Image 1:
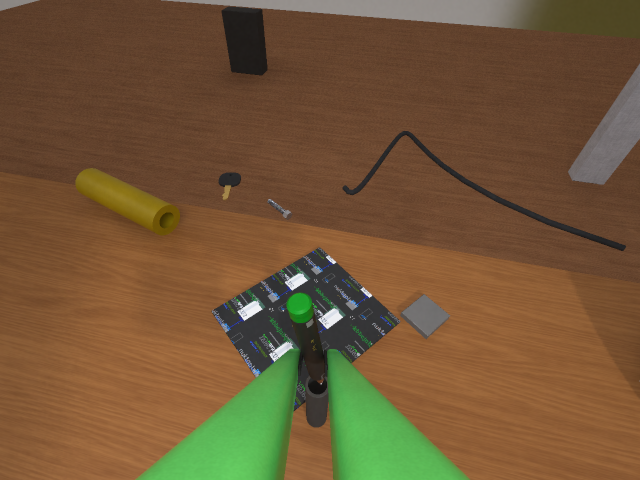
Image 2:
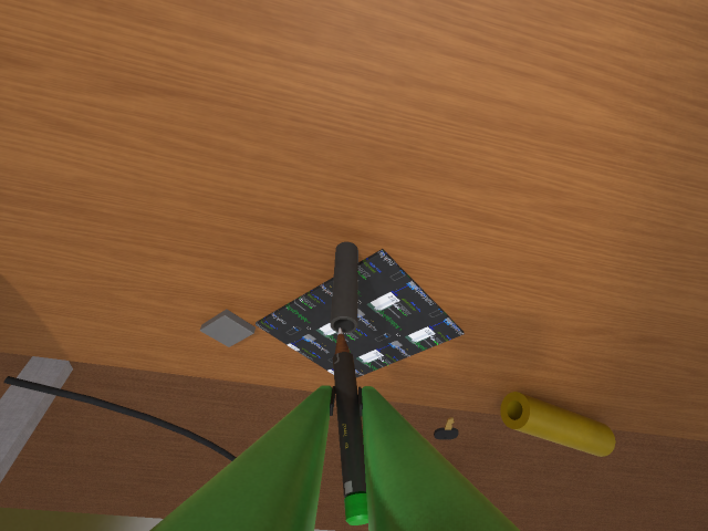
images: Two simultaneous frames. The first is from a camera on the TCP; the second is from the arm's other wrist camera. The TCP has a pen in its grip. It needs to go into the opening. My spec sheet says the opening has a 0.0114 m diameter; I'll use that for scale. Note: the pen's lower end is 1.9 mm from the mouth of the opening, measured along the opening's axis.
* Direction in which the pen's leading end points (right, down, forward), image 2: [-0.11, -0.68, 0.72]
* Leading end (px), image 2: [339, 328]
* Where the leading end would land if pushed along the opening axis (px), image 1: [321, 384]
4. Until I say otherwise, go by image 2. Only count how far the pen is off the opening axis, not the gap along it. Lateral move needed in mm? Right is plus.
2.1 mm
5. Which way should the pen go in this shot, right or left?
It should go right.
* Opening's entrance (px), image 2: [343, 325]
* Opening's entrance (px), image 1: [317, 384]
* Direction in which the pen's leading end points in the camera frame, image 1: [0.11, 0.69, 0.72]
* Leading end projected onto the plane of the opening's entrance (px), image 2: [340, 325]
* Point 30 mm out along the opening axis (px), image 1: [318, 363]
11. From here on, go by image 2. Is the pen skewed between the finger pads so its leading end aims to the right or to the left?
Left
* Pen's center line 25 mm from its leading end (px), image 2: [344, 370]
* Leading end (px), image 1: [321, 383]
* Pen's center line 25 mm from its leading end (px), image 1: [316, 365]
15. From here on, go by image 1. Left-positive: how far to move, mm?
2.1 mm
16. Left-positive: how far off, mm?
-2.1 mm
